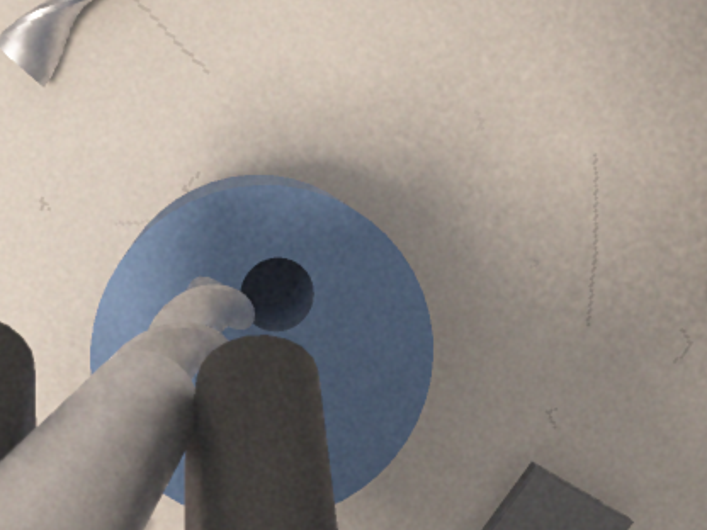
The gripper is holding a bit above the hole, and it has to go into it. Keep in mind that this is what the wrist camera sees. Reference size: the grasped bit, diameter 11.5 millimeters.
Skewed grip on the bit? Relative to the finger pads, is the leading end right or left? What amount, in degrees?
Right, 12°
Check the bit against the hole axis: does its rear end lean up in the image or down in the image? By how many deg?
0°
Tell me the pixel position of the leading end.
(221, 303)
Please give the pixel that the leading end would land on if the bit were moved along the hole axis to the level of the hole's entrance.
(221, 292)
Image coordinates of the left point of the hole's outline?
(240, 294)
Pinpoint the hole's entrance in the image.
(276, 295)
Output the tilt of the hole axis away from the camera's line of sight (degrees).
10°
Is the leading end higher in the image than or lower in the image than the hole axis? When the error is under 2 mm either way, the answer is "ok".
ok
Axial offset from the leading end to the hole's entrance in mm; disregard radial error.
Unclear from nearly end-on: roughly 8 to 26 mm. A side view would settle it.
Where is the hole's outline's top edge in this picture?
(278, 257)
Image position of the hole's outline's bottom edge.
(275, 331)
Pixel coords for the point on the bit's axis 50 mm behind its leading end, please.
(165, 376)
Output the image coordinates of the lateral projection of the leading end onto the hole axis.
(280, 306)
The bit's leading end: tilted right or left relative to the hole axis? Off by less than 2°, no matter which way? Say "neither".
Right
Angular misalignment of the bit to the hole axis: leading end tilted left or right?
Right
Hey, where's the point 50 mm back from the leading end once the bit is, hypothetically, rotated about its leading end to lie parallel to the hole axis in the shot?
(222, 378)
